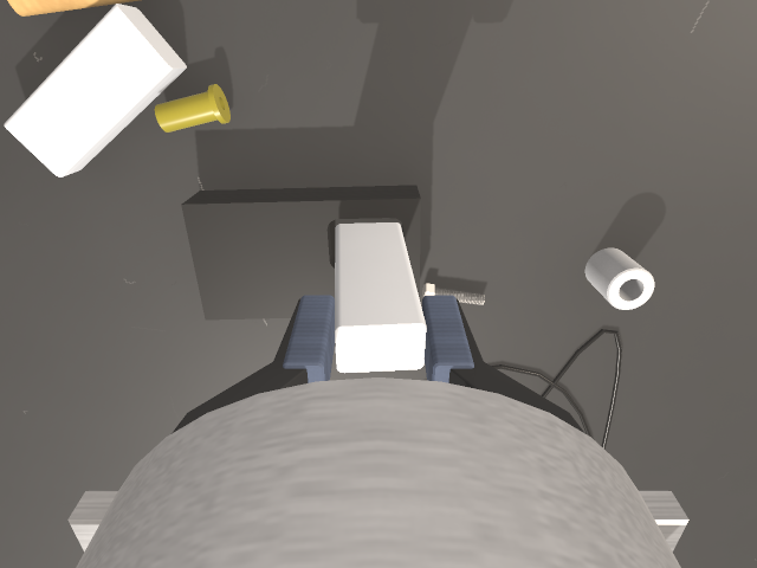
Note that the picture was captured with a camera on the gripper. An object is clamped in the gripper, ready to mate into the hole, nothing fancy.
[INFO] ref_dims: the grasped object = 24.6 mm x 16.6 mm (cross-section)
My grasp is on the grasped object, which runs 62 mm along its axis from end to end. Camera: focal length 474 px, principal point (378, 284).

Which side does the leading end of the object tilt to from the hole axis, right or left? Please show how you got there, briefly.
Leading end at (368, 242)
50 mm back along its center line: (377, 322)
If it were straight, that would be at (365, 303)
The difference has a component of 13.2 px right
At about 3.45 px/mm, that's 13.2 / 3.45 = 3.8 mm
Its rear end leans asin(3.8 / 50) = 4° that way, so its leading end points left
Answer: Left

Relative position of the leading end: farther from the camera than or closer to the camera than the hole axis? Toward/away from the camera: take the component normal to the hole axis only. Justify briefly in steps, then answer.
Leading end at (368, 242), hole at (366, 244)
Gap along the axis ≈ 3.7 mm
Pushed straight in, it lands at (368, 239)
Its miss has a component of 5.7 px closer to the camera
Scale that way ≈ 2.42 px/mm
Offset = 5.7 / 2.42 = 2.4 mm
Answer: Closer

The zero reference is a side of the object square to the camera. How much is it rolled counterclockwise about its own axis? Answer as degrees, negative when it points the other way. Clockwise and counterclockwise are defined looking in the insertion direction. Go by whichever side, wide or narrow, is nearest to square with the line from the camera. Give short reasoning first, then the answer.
Across its leading end, its midline runs from (336, 243) to (400, 241)
Square to the camera, that would run from (336, 246) to (400, 238)
So it's rolled about 6° clockwise
Answer: -6

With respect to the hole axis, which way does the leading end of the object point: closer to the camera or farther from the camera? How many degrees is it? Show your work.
Leading end at (368, 242)
50 mm back along its center line: (377, 322)
If it were straight, that would be at (365, 303)
The difference has a component of 18.8 px farther from the camera
At about 3.03 px/mm, that's 18.8 / 3.03 = 6.2 mm
Its rear end leans asin(6.2 / 50) = 7° that way, so its leading end points closer to the camera
Answer: 7° closer
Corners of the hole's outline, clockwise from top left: (326, 219), (403, 217), (403, 269), (330, 270)
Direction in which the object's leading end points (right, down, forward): [-0.07, -0.54, 0.84]
